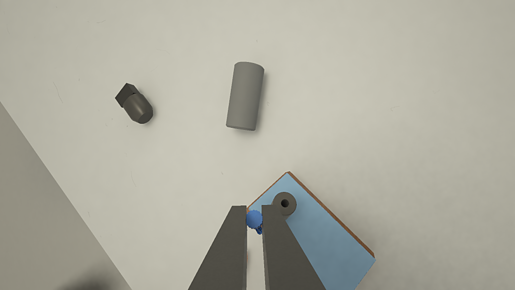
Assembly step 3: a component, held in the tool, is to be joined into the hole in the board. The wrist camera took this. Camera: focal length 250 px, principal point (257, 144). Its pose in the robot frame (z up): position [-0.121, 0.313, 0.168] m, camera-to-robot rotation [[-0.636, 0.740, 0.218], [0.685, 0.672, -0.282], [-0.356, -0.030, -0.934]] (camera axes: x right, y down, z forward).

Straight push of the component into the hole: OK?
Not yet. Tilt the component's rear end 10° to the right and 3° toward the bottom of the picture, pivoting on its tip. Move the component 13 mm to the right and 14 mm toward the top of the picture. Then guide it straight in.
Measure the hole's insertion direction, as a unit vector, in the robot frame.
[0.58, 0.00, -0.82]
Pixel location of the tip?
(259, 231)
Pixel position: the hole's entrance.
(285, 203)
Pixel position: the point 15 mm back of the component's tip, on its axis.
(256, 224)
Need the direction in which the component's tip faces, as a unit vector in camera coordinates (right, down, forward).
[0.10, 0.50, 0.86]
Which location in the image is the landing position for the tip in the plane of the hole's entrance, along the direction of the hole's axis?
(259, 231)
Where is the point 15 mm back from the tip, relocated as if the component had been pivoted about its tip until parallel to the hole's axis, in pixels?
(262, 226)
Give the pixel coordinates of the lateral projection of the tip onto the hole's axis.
(285, 202)
